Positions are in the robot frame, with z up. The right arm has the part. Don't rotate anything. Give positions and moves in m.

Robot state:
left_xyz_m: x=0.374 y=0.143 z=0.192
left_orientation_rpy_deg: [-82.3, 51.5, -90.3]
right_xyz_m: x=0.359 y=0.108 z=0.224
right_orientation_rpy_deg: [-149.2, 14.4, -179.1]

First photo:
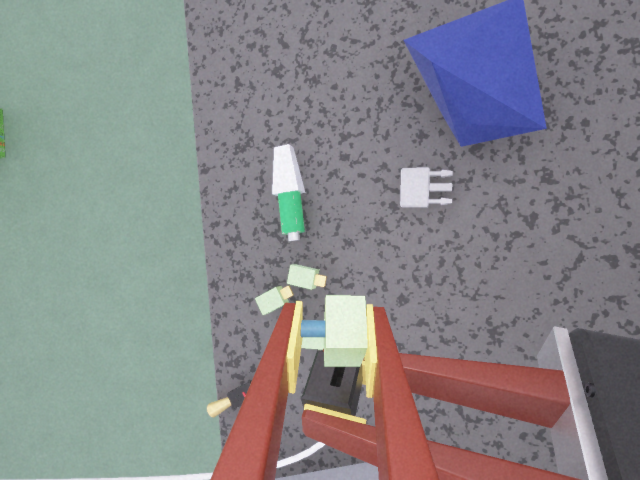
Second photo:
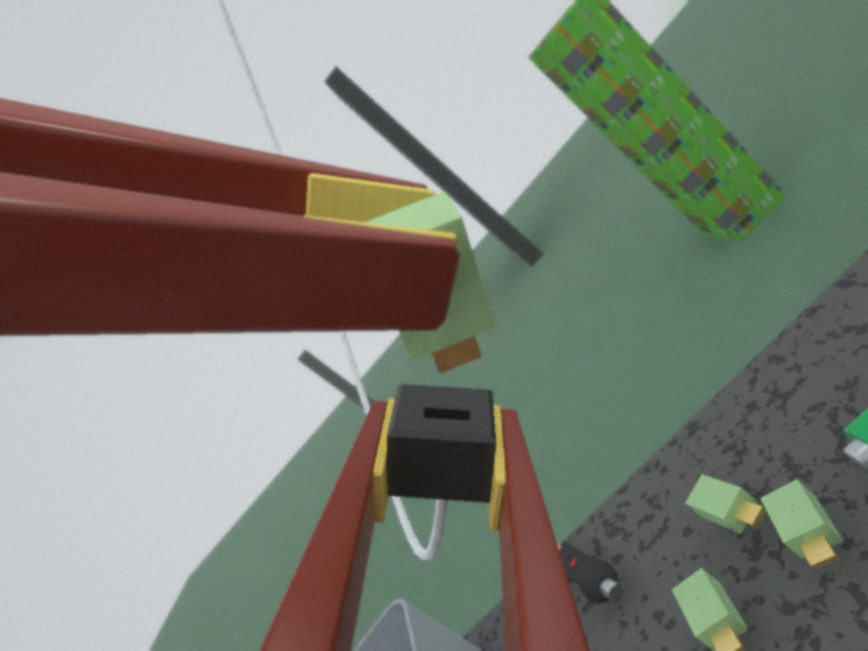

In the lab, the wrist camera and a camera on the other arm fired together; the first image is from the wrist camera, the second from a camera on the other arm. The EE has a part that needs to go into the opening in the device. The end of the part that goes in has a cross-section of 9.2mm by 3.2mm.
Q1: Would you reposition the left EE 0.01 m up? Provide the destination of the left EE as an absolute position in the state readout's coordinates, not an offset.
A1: x=0.374 y=0.143 z=0.202
